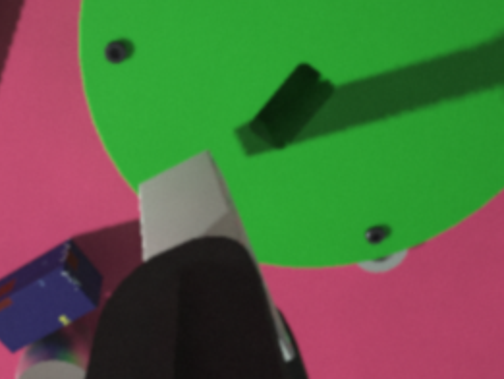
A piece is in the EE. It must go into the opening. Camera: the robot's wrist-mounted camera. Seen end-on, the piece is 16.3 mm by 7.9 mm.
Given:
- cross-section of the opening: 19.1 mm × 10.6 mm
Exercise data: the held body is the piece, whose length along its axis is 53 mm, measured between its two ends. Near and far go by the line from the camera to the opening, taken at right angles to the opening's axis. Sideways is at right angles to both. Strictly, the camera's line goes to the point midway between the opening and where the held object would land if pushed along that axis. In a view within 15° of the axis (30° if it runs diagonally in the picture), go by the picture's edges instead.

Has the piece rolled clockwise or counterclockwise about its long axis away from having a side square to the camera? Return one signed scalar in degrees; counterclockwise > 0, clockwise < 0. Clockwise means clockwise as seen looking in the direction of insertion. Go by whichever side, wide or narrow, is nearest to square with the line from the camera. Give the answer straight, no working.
15
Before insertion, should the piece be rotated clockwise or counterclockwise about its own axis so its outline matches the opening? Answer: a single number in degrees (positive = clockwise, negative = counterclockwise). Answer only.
-26
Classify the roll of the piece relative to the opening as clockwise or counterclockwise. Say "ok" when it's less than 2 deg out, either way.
clockwise
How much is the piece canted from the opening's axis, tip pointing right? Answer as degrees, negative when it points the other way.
-3
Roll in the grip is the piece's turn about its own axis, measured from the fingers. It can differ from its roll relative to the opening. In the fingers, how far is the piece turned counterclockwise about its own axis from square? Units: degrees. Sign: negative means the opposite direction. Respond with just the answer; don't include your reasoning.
0
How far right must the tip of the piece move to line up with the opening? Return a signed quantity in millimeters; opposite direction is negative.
27.0
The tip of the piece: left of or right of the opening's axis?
left
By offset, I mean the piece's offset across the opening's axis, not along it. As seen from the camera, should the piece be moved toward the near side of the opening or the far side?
near
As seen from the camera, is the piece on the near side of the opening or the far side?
far
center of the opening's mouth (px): (291, 107)
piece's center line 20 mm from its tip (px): (193, 230)
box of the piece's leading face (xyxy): [141, 151, 221, 209]
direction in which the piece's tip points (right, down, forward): [-0.08, -0.40, 0.91]
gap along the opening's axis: 13.4 mm
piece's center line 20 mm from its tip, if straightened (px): (186, 231)
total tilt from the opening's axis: 4 deg
